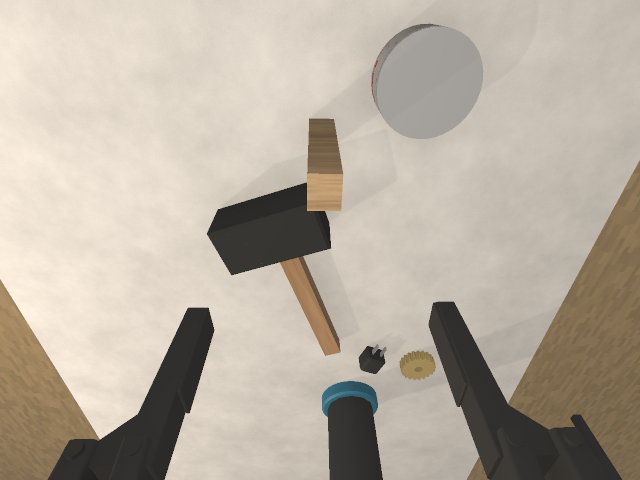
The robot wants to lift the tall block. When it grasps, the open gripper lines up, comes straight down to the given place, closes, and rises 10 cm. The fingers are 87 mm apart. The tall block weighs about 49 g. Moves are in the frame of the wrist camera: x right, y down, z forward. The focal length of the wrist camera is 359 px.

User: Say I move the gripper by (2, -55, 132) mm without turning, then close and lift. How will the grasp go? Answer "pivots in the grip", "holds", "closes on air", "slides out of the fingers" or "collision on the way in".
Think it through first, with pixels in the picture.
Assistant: Open fingertips: (266, 209) and (380, 206)
Their height above the table: 102 mm
Way in: clear.
Between the pads: nothing. They close 5 mm to the side of it.
Answer: closes on air
